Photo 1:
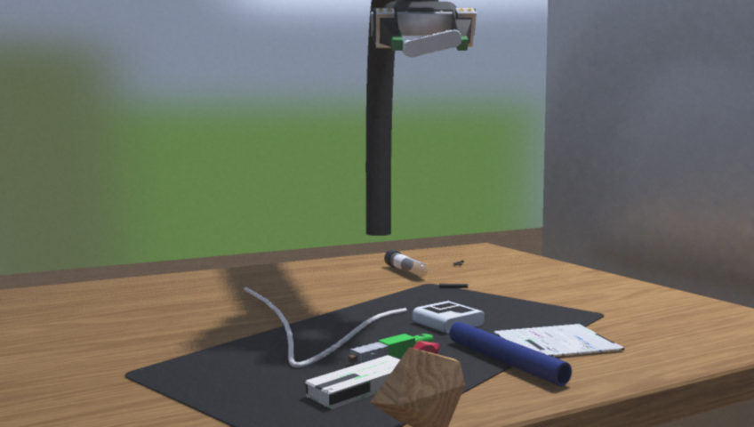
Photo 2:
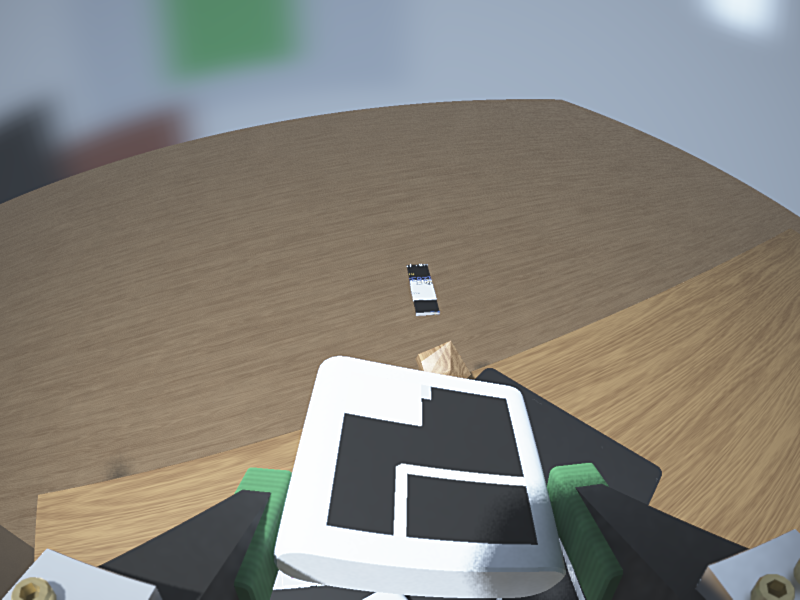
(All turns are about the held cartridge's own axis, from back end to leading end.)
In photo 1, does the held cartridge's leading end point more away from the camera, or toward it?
Toward
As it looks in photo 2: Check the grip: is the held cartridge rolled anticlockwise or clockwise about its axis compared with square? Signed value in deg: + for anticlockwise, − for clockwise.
-13
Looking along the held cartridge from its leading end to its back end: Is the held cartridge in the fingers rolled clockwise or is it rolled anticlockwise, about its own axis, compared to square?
Anticlockwise
